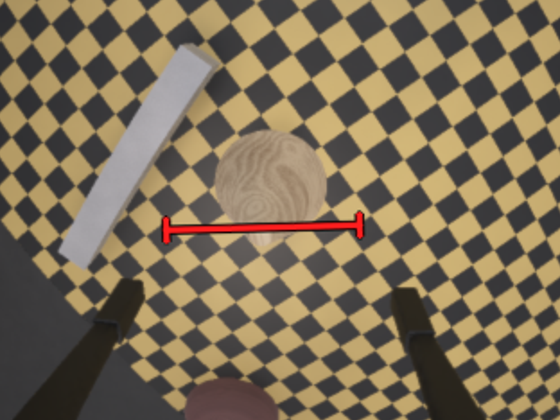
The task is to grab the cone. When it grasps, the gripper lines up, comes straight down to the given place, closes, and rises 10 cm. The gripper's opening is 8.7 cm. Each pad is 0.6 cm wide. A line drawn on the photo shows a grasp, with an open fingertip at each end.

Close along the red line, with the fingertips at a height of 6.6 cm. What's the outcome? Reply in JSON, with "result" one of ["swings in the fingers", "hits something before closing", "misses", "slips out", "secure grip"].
{"result": "secure grip"}
